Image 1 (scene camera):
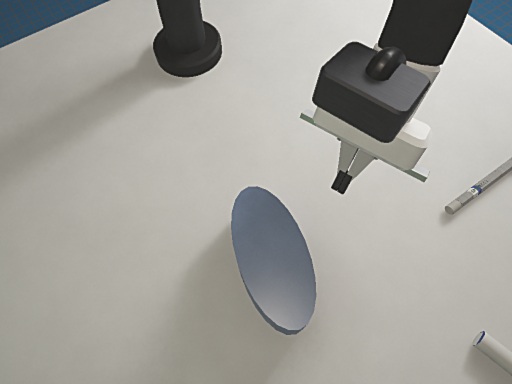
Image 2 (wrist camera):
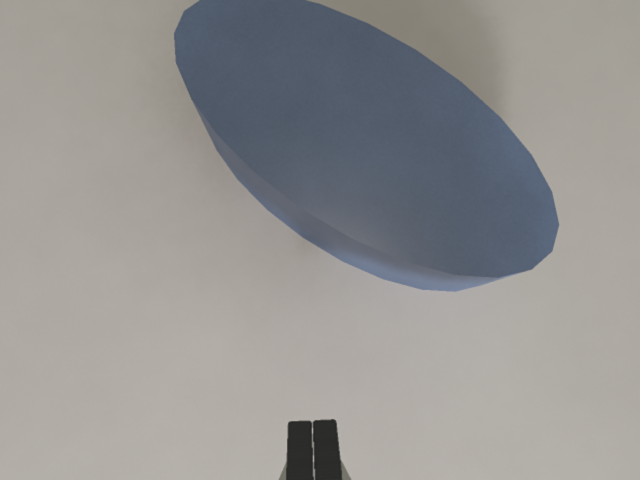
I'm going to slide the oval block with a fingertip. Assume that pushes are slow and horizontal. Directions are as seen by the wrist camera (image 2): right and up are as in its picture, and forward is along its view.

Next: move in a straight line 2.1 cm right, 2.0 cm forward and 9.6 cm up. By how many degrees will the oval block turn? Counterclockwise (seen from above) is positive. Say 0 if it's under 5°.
21

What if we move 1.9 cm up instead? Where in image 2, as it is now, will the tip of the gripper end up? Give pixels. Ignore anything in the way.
[312, 363]
